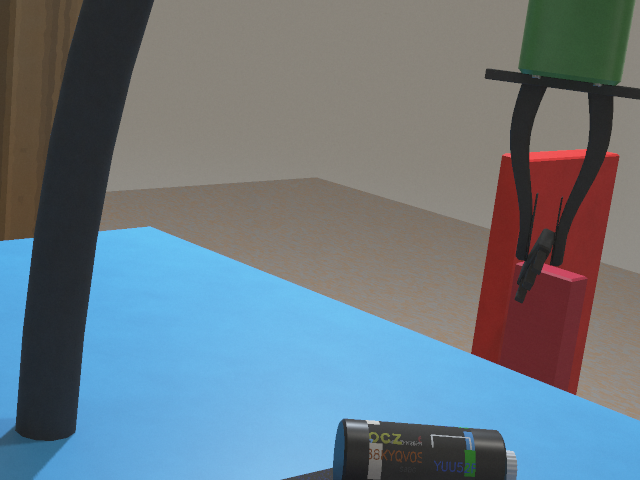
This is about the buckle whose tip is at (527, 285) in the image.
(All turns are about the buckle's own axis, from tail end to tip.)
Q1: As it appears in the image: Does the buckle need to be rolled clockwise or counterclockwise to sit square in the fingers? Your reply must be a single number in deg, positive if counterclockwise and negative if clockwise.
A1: 19.1
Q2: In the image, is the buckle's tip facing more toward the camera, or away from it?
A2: Toward
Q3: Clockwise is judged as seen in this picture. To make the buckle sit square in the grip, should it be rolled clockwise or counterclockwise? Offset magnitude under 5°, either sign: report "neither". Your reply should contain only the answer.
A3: Counterclockwise
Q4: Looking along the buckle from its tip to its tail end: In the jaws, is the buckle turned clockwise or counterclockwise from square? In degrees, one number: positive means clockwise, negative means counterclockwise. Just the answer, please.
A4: 19.1
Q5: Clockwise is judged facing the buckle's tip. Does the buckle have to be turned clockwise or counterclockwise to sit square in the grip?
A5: Counterclockwise
